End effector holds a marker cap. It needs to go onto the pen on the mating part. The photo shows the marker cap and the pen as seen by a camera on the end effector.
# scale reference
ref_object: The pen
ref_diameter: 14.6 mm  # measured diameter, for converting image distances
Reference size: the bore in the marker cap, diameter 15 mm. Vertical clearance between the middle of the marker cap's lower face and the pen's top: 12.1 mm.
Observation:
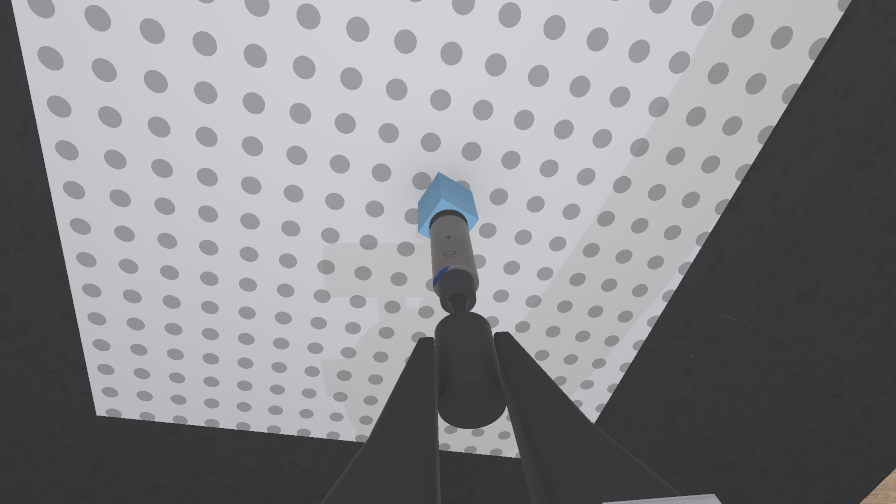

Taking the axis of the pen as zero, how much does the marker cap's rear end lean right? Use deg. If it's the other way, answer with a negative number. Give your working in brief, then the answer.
Leading end at (462, 333)
20 mm back along its center line: (468, 378)
If it were straight, that would be at (469, 379)
The difference has a component of 0.3 px left
At about 3.45 px/mm, that's 0.3 / 3.45 = 0.1 mm
Its rear end leans asin(0.1 / 20) = 0° that way
=> 0
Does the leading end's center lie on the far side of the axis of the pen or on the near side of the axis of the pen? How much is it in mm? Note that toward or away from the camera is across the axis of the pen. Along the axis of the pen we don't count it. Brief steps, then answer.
Leading end at (462, 333), pen at (459, 312)
Gap along the axis ≈ 12.1 mm
Pushed straight on, it lands at (459, 310)
Its miss has a component of 2.2 px to the near side
Scale that way ≈ 2.23 px/mm
Offset = 2.2 / 2.23 = 1.0 mm
=> Near side, 1.0 mm
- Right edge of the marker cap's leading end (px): (491, 329)
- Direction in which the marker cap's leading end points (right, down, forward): [-0.05, -0.50, 0.86]
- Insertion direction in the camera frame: [-0.06, -0.52, 0.85]
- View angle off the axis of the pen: 39°
